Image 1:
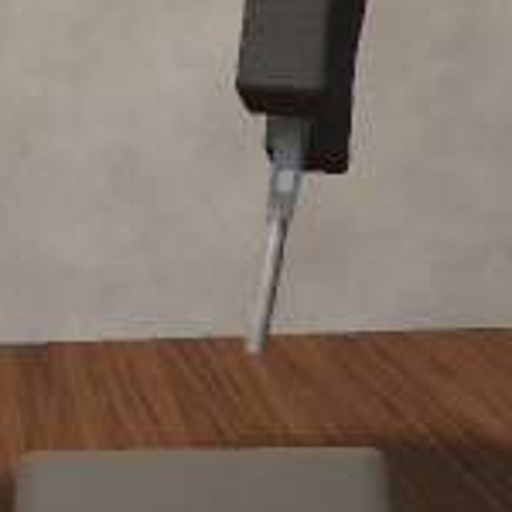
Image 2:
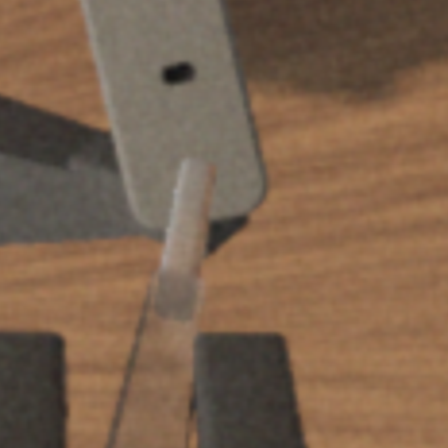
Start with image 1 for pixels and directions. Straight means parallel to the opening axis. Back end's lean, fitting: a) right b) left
a
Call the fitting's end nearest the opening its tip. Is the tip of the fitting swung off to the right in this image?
No.
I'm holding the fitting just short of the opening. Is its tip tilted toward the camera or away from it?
Away from the camera.
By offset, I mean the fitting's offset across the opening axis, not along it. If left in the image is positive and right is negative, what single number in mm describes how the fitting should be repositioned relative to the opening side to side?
+5.5 mm
